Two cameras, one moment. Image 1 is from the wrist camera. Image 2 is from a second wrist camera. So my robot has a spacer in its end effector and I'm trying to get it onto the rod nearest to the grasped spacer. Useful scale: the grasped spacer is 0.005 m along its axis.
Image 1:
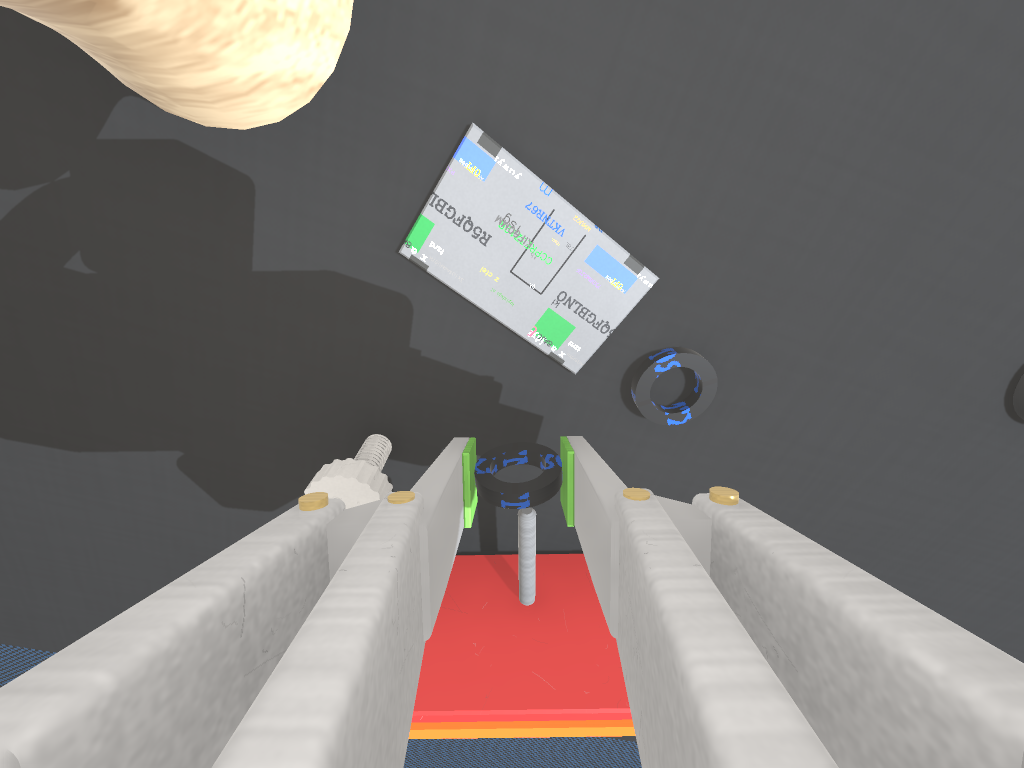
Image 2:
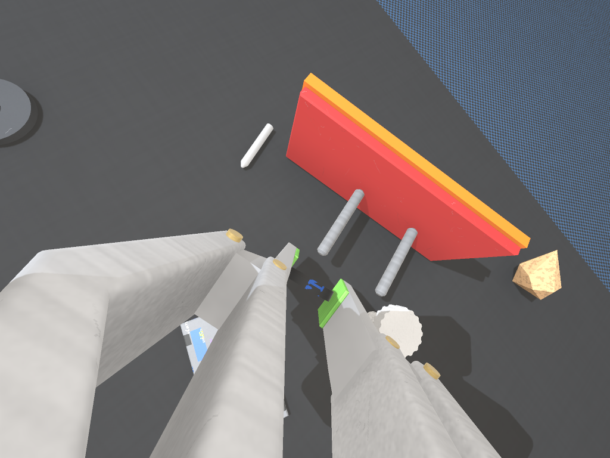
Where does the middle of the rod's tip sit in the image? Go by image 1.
(526, 510)

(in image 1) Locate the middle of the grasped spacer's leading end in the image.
(519, 480)

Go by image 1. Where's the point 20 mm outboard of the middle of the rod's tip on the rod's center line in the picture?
(526, 460)

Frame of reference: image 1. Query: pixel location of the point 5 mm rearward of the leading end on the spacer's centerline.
(518, 466)

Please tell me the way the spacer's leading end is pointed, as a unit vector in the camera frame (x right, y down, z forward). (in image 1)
[0.08, 0.92, 0.38]

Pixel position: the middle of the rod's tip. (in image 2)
(320, 254)

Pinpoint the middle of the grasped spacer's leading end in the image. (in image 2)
(311, 278)

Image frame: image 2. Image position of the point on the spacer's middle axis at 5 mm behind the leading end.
(306, 287)

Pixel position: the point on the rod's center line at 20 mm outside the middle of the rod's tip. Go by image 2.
(299, 286)

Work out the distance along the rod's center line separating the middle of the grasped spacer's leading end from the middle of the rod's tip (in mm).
13.6

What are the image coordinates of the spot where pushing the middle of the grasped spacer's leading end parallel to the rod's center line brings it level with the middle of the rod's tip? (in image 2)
(324, 256)

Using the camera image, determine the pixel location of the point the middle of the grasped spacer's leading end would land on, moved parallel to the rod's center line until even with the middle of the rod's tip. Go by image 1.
(519, 513)

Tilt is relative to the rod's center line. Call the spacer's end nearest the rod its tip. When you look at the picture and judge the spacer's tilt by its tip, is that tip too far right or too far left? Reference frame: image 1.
The tip is too far right.

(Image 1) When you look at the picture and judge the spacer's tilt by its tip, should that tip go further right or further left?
The tip should go further left.

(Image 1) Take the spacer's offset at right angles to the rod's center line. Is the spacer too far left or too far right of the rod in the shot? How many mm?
Left, 2.4 mm

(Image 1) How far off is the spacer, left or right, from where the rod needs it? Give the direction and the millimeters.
2.4 mm left

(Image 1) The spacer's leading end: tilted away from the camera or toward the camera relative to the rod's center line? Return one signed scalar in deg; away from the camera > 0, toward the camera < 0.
-3.5

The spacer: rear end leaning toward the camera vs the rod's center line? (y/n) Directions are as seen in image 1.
no

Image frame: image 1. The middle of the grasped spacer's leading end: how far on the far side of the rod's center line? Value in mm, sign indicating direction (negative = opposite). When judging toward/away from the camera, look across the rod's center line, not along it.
-1.3

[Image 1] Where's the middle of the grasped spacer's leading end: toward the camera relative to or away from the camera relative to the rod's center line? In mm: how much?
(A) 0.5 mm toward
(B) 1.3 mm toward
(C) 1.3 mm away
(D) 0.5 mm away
B
